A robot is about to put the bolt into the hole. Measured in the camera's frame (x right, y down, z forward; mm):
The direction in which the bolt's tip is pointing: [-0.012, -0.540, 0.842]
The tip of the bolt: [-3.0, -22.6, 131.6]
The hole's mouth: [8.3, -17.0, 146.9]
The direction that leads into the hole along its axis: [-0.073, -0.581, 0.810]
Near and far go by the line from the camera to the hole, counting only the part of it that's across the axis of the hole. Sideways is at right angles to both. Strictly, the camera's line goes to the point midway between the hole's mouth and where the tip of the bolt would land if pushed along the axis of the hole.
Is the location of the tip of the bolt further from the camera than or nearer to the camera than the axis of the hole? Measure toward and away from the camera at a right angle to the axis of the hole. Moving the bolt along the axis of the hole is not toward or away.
nearer
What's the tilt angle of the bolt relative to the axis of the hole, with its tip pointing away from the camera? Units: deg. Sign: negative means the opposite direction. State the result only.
+4
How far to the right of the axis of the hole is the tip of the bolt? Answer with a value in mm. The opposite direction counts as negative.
-9.4
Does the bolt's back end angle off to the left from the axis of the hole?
yes
